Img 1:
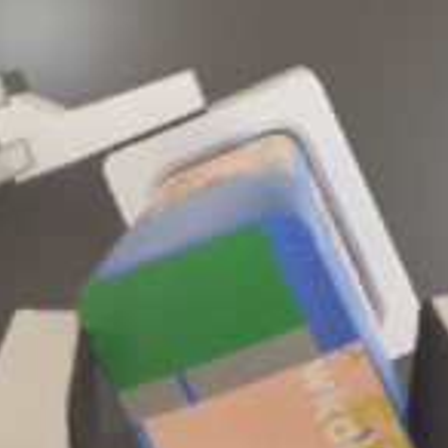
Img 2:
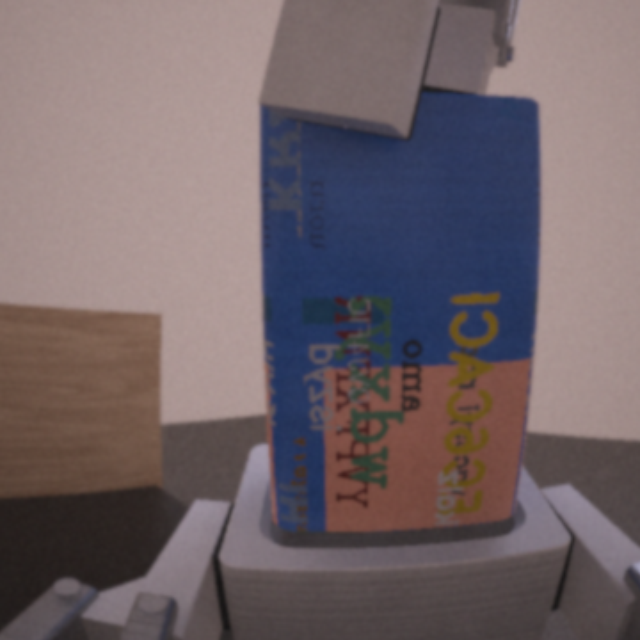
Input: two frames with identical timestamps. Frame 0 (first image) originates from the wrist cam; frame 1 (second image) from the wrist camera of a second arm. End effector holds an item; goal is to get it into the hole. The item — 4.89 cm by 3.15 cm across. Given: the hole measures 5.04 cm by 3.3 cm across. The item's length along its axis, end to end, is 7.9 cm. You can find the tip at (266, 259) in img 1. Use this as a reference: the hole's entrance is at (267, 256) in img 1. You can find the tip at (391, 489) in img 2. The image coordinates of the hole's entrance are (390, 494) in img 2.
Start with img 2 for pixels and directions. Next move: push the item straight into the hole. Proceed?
Yes. It's lined up and straight, so guide it straight in.
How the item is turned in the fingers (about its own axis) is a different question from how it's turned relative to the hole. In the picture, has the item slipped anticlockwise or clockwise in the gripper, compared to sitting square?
anticlockwise
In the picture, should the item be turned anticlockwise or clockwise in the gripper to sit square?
clockwise
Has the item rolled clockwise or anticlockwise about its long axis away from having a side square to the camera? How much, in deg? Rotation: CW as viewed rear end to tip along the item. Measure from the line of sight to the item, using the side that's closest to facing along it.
7° anticlockwise
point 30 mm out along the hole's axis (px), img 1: (264, 297)
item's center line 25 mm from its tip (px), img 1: (264, 293)
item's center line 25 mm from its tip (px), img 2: (394, 385)
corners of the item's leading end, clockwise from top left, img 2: (285, 457), (479, 450), (518, 518), (273, 531)
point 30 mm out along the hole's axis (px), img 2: (394, 369)
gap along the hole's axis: 1.6 mm
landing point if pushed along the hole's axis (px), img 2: (390, 495)
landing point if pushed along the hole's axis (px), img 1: (266, 257)
